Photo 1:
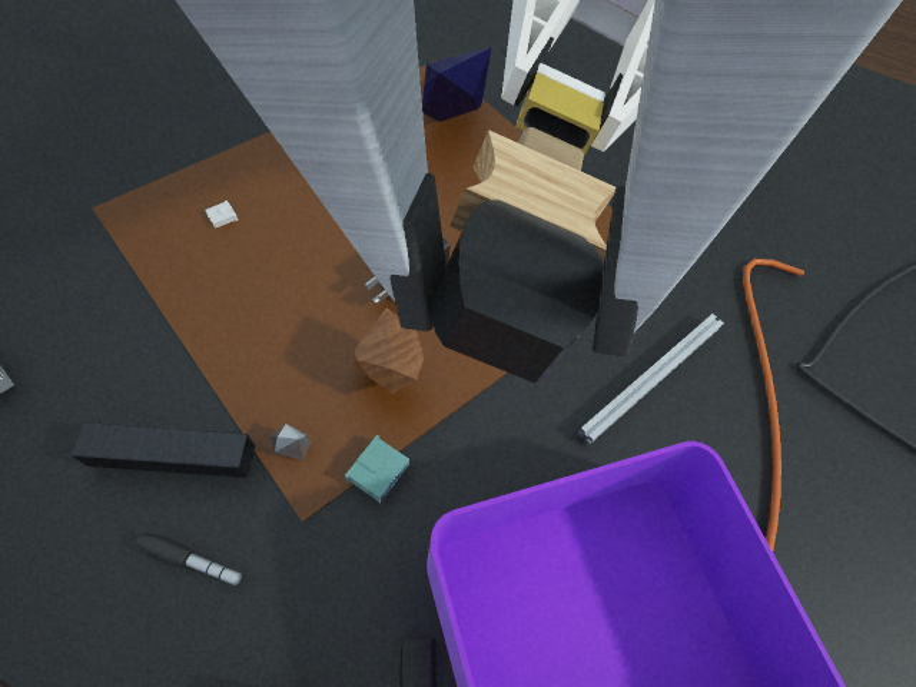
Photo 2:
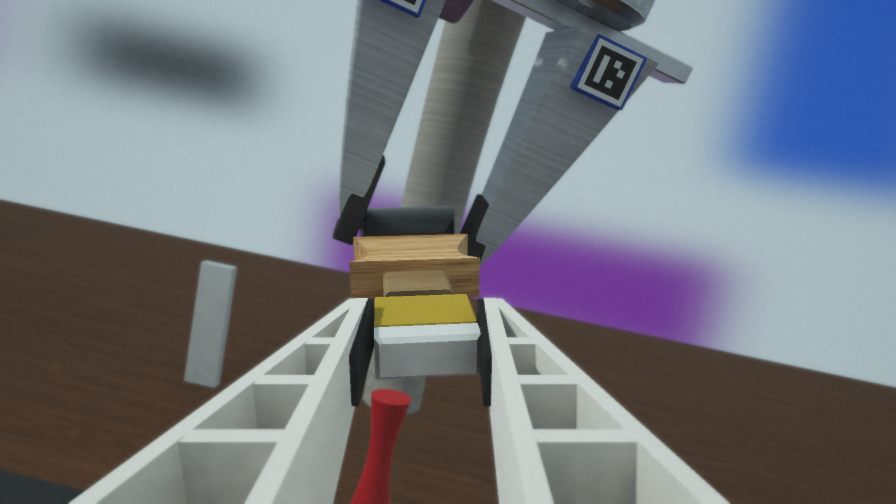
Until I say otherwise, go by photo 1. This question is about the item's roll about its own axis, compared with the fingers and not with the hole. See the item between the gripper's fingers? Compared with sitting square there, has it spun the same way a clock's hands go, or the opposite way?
It has spun the same way as a clock's hands, by 23°.
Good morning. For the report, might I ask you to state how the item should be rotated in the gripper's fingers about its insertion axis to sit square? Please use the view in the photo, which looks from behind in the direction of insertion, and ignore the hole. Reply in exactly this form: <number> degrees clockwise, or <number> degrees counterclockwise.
23 degrees counterclockwise
